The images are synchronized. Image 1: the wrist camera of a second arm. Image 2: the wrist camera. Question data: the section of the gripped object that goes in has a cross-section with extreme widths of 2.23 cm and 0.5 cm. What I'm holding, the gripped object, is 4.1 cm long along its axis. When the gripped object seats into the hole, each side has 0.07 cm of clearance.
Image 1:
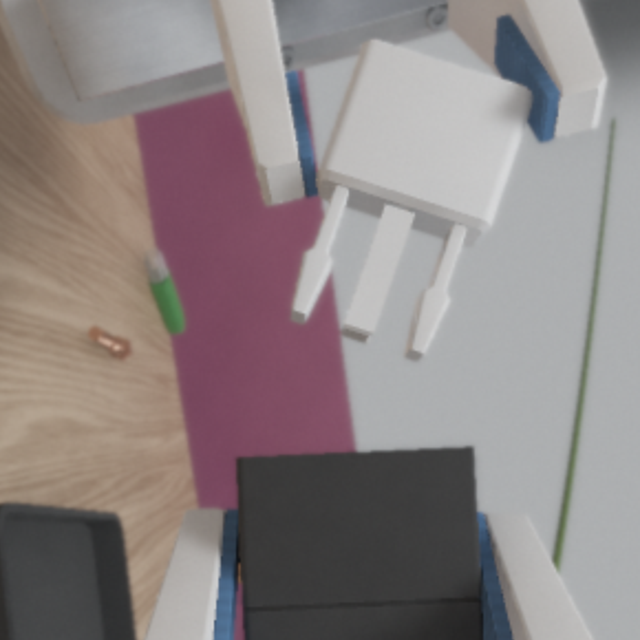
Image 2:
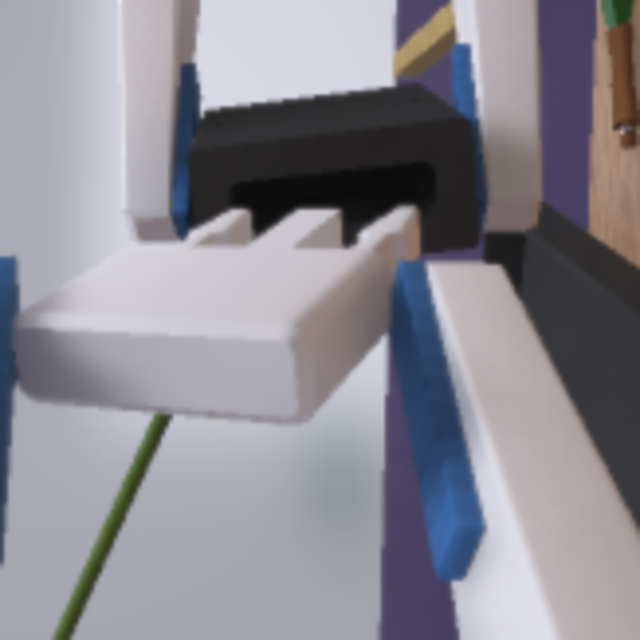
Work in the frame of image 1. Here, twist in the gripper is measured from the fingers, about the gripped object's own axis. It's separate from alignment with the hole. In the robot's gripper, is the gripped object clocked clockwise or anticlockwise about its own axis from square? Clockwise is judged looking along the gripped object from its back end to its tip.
Anticlockwise
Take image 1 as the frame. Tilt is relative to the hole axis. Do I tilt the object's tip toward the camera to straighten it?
No.
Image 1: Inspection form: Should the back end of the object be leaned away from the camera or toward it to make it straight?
The back end should be leaned 5° toward the camera.
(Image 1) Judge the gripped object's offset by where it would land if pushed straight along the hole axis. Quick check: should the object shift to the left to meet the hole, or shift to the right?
It should shift to the left.
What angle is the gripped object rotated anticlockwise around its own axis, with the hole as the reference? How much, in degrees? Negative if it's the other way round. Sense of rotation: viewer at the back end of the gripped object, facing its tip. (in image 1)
-1
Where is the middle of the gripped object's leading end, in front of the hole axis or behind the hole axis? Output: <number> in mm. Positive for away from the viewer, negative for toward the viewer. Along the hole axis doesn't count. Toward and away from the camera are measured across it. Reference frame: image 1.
0.4
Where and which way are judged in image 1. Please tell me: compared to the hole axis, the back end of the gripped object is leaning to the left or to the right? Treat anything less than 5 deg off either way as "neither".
Right
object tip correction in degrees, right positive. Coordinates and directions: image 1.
21
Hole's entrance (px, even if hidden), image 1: [348, 456]
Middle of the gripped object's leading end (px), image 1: [355, 336]
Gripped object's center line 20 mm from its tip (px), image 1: [399, 209]
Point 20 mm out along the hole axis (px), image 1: [341, 320]
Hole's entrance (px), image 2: [331, 198]
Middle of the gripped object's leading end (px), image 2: [322, 231]
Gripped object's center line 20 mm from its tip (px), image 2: [249, 288]
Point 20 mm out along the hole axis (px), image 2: [342, 233]
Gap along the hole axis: 17.5 mm
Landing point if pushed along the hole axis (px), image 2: [314, 201]
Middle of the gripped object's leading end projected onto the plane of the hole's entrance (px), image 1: [361, 455]
